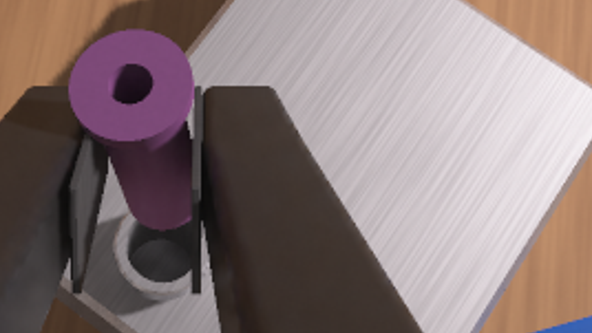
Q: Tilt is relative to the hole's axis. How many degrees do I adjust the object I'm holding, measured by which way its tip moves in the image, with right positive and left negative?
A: -8°
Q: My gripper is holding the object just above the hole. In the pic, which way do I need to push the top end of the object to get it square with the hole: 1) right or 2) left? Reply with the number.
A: 1
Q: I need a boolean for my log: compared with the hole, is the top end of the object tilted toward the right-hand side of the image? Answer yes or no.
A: no
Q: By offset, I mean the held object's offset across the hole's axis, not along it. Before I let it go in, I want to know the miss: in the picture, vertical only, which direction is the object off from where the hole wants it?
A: Up
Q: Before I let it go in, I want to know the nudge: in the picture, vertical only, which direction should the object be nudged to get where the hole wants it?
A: Down
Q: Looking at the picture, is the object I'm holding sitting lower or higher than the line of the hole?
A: higher
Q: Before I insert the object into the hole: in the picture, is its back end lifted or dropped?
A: Lifted
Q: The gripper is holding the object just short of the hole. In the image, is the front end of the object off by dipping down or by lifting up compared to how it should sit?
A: down
